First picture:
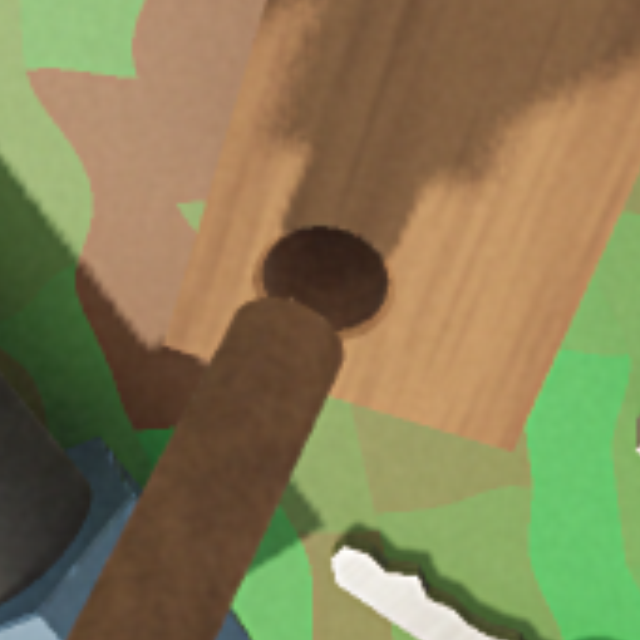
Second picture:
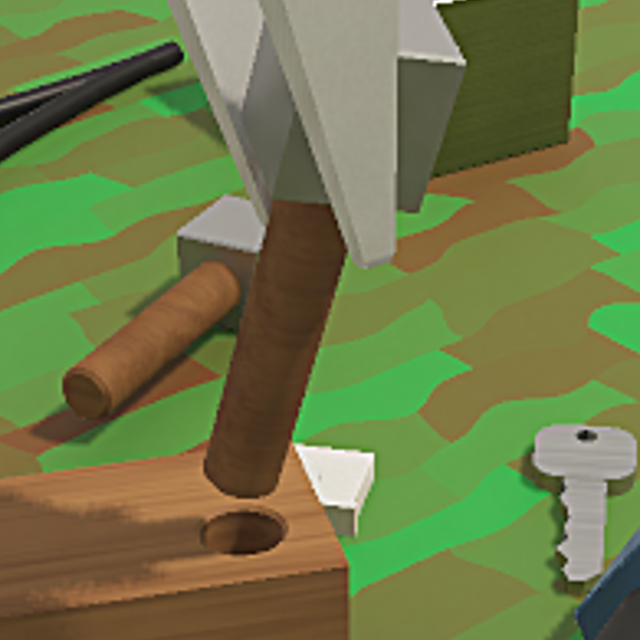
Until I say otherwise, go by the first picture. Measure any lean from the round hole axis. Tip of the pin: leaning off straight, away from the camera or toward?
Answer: Toward
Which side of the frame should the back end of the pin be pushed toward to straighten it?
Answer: Right
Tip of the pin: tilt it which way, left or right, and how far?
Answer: 10° to the left
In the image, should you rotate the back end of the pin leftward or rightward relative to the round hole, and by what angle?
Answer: Rightward, 10°
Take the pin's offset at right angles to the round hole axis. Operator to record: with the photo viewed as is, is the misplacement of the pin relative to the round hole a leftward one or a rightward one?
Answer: Leftward
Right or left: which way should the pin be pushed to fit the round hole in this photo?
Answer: It should be pushed to the right.
